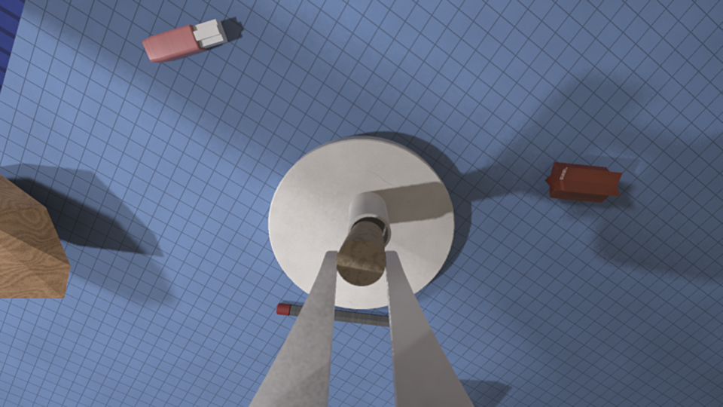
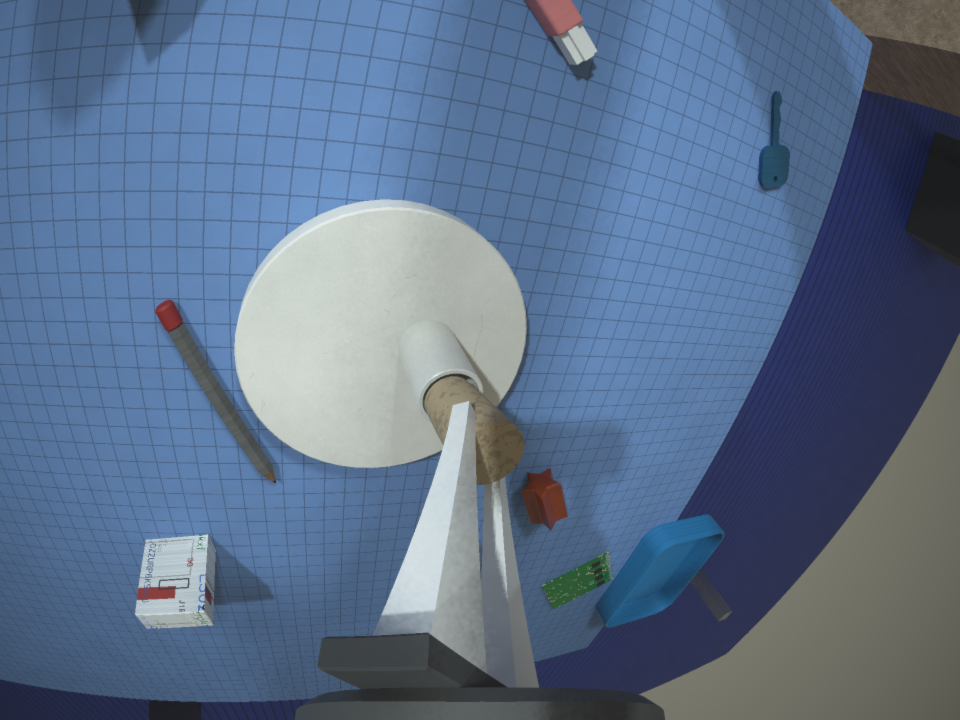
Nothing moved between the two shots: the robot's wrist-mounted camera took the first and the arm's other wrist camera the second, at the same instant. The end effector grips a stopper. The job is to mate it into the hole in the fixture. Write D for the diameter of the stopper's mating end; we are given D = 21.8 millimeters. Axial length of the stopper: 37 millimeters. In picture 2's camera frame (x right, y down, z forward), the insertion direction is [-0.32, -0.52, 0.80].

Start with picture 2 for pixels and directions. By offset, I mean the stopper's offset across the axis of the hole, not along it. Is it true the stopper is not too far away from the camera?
Yes

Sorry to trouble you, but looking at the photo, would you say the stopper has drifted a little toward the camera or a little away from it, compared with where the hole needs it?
toward

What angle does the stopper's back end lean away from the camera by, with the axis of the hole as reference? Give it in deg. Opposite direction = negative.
-5

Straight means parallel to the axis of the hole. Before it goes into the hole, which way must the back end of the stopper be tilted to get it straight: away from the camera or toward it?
The back end must be tilted 5° away from the camera.

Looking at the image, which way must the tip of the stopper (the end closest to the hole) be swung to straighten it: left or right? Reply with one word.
right

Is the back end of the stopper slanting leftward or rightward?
It slants rightward.

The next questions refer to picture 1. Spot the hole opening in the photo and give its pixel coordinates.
(369, 234)

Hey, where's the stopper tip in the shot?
(366, 237)

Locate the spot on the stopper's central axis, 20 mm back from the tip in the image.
(363, 250)

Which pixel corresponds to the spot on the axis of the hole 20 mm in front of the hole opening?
(369, 251)

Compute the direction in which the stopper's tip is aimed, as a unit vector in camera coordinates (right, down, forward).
[0.08, -0.22, 0.97]

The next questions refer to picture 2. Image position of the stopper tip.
(449, 400)

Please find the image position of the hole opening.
(451, 398)

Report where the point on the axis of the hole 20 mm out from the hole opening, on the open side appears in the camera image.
(466, 431)

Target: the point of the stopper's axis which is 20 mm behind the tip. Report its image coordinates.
(470, 427)

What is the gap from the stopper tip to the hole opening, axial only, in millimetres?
2.7

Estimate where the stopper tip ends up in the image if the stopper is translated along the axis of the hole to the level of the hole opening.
(447, 396)

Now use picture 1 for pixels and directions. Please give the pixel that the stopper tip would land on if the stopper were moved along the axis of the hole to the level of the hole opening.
(366, 235)
